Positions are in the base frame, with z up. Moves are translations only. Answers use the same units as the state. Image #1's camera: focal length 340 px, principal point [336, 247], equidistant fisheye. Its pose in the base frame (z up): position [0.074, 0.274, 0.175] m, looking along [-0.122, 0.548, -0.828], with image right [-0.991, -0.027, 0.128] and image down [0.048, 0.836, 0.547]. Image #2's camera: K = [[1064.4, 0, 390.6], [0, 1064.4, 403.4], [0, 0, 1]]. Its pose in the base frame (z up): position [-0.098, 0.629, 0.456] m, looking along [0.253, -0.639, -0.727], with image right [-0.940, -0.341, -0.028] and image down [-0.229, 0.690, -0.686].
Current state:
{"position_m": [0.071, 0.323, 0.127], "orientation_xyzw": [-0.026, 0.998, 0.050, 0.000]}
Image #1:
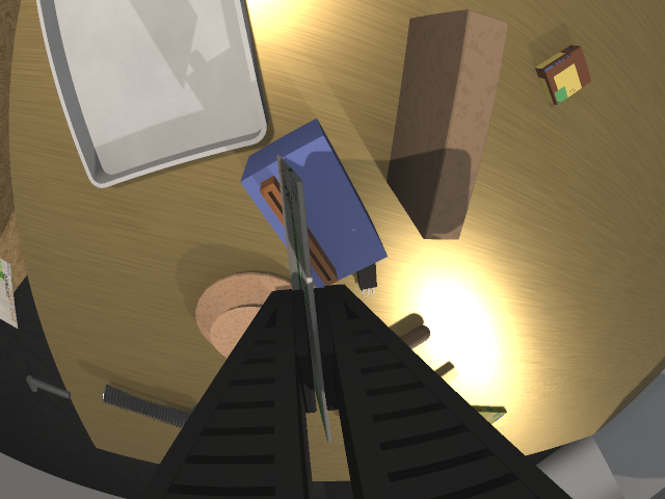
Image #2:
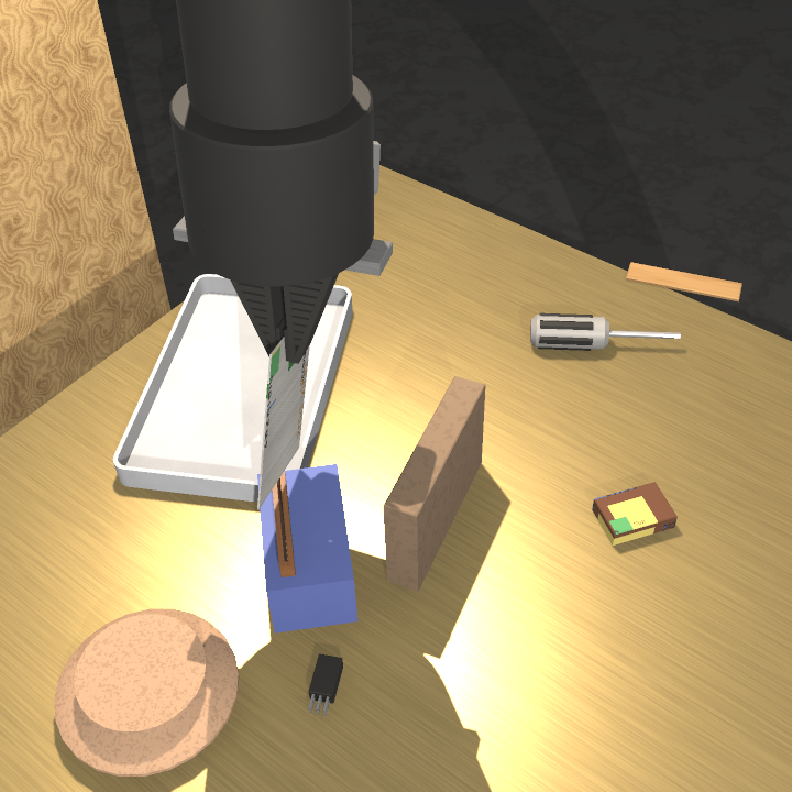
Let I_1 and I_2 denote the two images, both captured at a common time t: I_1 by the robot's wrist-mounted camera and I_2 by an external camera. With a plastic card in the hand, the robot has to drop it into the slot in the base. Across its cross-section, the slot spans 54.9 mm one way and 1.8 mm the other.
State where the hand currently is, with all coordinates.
[0.071, 0.323, 0.127]

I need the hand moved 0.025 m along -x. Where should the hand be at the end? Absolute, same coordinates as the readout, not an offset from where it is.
[0.046, 0.323, 0.127]
